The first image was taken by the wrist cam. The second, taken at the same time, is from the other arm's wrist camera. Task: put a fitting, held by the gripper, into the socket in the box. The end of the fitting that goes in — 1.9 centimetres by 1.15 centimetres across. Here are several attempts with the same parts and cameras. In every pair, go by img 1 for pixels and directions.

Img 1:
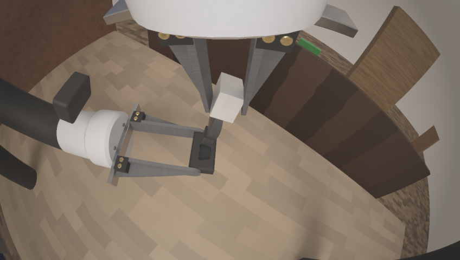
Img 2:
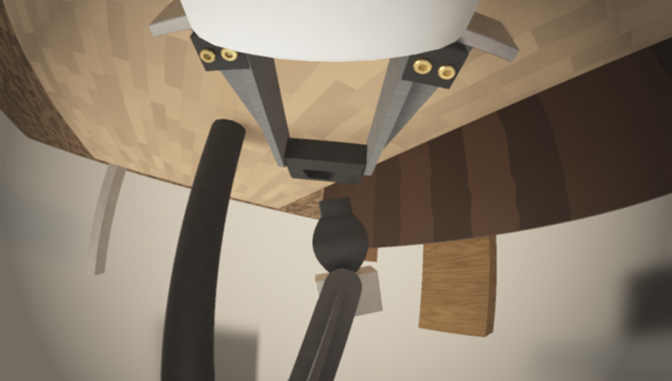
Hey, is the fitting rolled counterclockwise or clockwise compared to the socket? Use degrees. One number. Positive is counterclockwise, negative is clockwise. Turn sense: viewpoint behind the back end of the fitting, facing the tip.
-1
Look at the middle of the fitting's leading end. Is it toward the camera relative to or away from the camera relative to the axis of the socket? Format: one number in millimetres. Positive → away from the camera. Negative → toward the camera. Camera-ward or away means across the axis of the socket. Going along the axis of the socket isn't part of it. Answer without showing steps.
+10.4
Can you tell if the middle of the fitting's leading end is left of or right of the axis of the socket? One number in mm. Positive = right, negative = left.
+0.1
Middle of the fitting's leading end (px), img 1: (207, 138)
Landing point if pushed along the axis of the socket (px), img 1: (206, 144)
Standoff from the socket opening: 15.4 mm

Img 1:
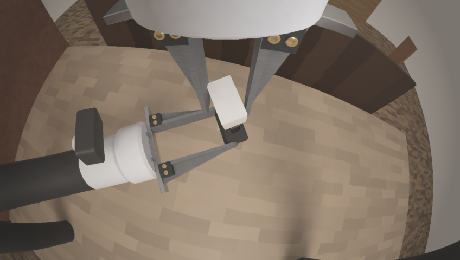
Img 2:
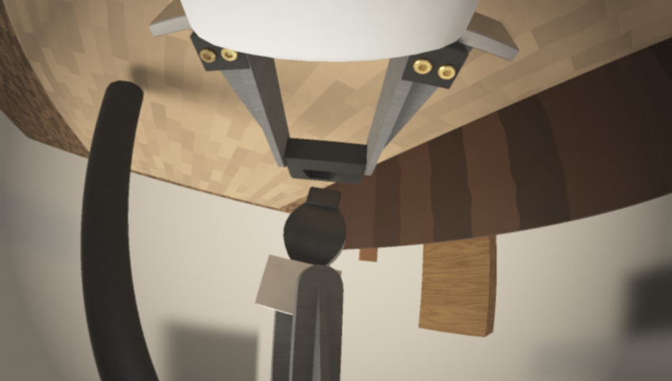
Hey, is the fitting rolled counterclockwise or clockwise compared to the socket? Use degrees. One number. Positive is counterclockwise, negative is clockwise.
+3
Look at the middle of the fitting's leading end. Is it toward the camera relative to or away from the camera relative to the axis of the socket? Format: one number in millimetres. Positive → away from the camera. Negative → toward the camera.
+1.6
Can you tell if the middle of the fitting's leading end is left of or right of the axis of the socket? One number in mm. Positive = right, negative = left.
-6.7
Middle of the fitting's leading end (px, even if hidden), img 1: (230, 118)
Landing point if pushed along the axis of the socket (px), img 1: (229, 122)
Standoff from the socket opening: 13.5 mm

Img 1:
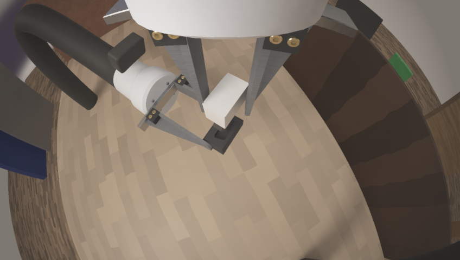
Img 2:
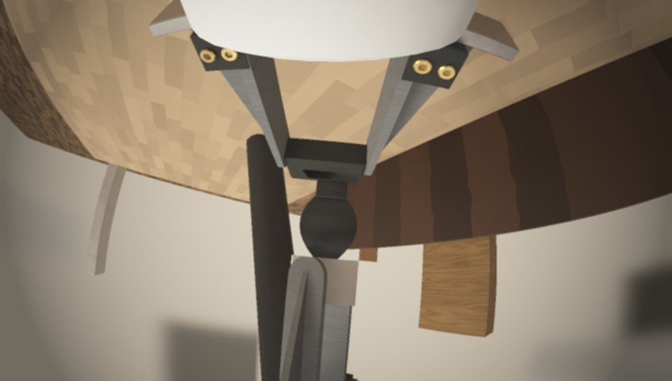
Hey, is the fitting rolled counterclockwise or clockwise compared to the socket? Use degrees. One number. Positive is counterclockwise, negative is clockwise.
-1
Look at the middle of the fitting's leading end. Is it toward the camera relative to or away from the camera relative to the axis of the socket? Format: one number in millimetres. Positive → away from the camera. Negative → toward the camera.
+6.5
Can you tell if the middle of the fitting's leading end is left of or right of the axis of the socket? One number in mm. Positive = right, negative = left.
+5.5
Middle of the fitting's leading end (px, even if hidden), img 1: (226, 125)
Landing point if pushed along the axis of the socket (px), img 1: (226, 126)
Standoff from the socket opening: 5.1 mm

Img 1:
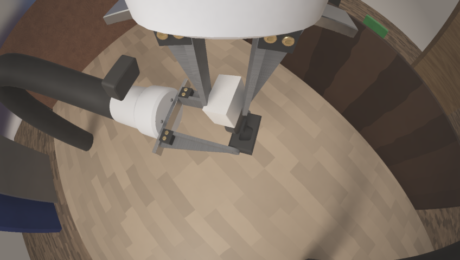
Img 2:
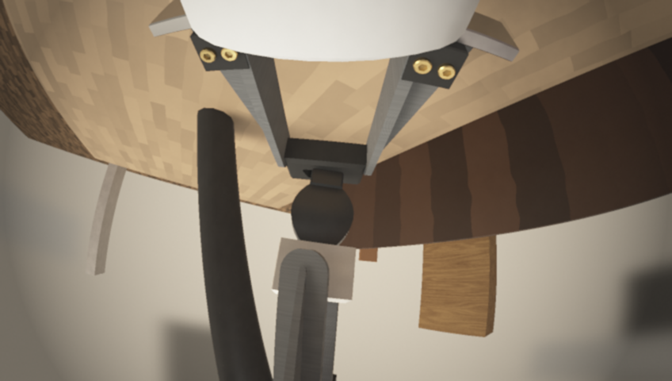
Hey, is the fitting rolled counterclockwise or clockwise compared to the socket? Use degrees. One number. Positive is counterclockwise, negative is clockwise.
-4
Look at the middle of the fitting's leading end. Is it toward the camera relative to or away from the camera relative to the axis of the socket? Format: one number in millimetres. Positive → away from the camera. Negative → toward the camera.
+6.9
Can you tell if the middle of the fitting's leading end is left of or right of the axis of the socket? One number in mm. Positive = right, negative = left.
-5.3
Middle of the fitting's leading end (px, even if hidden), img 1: (241, 126)
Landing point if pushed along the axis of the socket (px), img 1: (241, 127)
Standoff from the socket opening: 2.4 mm

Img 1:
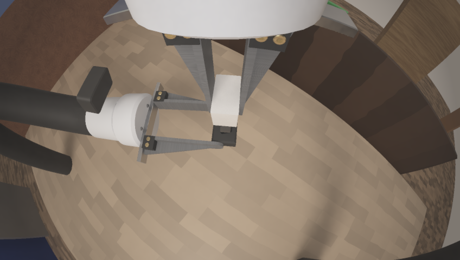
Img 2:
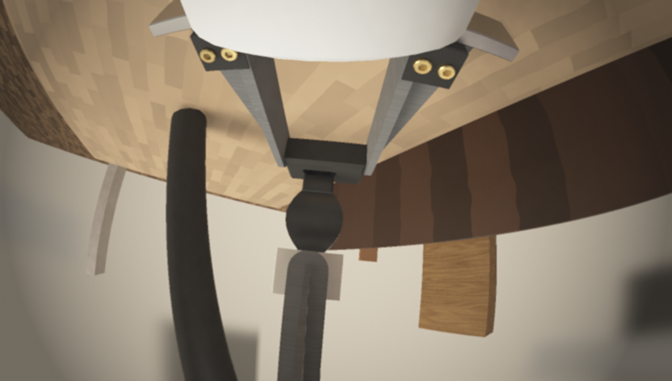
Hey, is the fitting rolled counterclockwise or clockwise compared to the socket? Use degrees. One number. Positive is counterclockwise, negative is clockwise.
0
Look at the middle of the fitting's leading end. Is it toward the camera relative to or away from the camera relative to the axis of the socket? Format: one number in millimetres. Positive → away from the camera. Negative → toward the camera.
0.0
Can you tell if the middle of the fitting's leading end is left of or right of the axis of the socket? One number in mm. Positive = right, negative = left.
0.0
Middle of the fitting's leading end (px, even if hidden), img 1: (226, 125)
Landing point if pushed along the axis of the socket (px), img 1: (226, 125)
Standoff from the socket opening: 2.6 mm

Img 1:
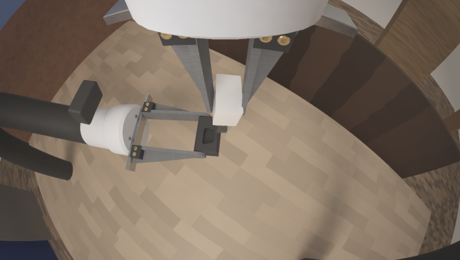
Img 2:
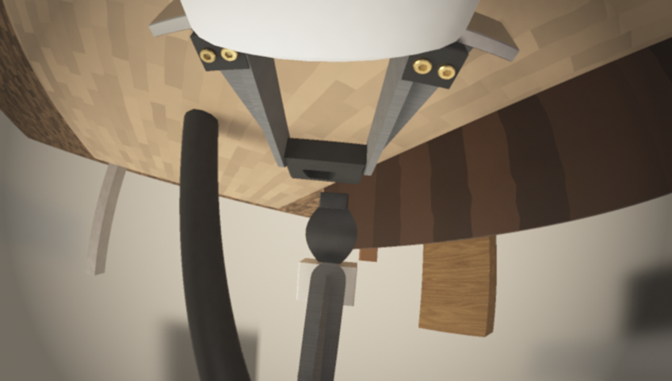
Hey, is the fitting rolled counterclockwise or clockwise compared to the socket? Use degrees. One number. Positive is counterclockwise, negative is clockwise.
+6
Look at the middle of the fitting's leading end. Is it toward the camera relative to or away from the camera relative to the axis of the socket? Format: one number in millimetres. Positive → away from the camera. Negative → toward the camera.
+5.7
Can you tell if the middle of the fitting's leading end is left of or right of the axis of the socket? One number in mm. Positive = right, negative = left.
+15.0
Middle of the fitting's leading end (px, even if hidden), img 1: (218, 126)
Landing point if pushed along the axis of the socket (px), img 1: (219, 128)
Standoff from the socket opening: 7.8 mm
